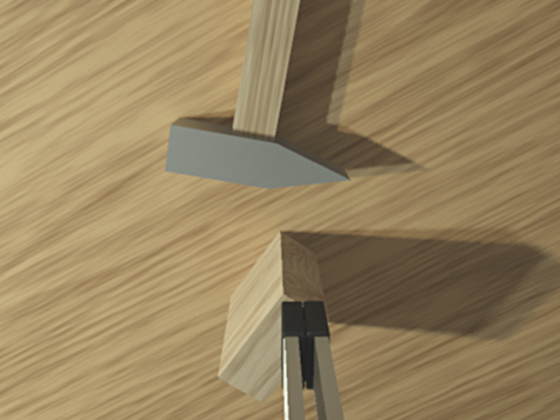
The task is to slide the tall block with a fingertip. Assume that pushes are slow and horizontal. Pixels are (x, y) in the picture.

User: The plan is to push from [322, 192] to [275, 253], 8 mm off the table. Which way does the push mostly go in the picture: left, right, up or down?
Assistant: down

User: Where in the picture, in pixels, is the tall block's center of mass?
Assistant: [272, 307]

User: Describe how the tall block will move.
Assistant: It slides, and turns counterclockwise by about 20° (seen from above).
